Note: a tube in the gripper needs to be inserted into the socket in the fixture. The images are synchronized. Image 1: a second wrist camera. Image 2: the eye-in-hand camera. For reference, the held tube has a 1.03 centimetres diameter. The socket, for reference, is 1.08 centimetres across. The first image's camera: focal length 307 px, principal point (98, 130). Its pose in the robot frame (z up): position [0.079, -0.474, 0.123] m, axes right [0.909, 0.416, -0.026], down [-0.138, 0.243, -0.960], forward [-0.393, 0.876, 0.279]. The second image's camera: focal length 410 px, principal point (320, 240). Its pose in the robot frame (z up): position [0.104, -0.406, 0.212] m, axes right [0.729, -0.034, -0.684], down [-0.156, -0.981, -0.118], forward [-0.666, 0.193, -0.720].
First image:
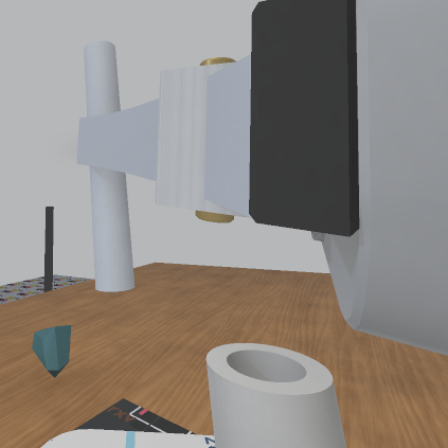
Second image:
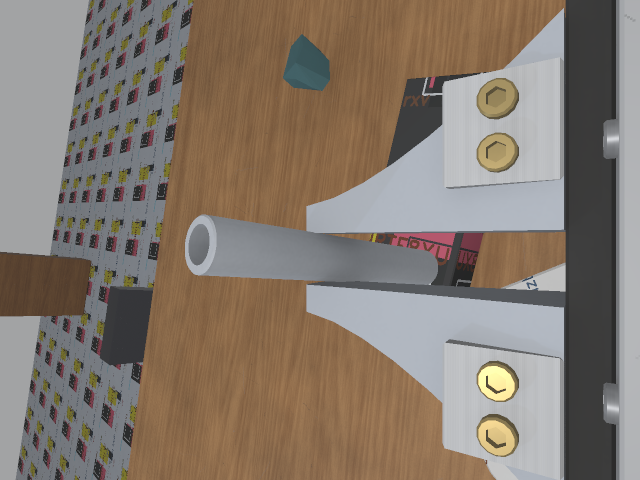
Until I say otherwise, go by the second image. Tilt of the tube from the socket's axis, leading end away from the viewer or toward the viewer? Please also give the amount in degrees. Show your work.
If it were straight, the tube would be seen about 30° from end-on
It's seen about 31° from end-on
Its tail end leans 31 - 30 = 1° away from the viewer, so its leading end points toward the viewer
=> 1 degree toward

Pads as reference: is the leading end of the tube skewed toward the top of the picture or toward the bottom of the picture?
Down

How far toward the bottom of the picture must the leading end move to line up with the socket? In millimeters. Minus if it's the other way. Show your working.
Leading end at (421, 267), socket at (566, 348)
Gap along the axis ≈ 4.6 mm
Pushed straight in, it lands at (429, 269)
Its miss has a component of 76.1 px toward the top of the picture
Scale that way ≈ 3.83 px/mm
Offset = 76.1 / 3.83 = 19.9 mm
=> 19.9

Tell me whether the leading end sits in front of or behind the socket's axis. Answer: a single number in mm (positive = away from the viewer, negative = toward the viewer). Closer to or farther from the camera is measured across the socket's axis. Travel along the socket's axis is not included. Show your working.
The second image: leading end at (421, 267), socket at (566, 348)
The first image: leading end at (115, 287), socket at (264, 364)
Let g be the gap along the axis, d the offset away from the second image's camera, and s the offset downward in the second image
s ≈ -19.8 mm
In the second image it looks 25.0 mm out along the axis: 0.24 g + 0.9 d + 0.36 s = 25.0
In the first image it looks 12.0 mm out along the axis: 0.94 g + 0.03 d - 0.34 s = 12.0
Solving: g = 4.5 mm, d = 34.5 mm
=> 34.5

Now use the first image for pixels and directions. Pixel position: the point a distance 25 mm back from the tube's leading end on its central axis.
(108, 190)

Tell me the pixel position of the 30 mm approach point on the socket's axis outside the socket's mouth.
(234, 167)

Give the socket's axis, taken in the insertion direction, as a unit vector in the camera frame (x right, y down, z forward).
[0.03, 0.96, -0.28]

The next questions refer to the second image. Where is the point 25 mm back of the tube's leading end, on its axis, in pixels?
(368, 262)

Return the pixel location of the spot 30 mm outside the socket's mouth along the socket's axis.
(524, 360)

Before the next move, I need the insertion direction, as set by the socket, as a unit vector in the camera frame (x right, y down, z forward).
[0.68, 0.12, 0.72]

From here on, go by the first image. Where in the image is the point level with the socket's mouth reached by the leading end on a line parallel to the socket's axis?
(115, 307)
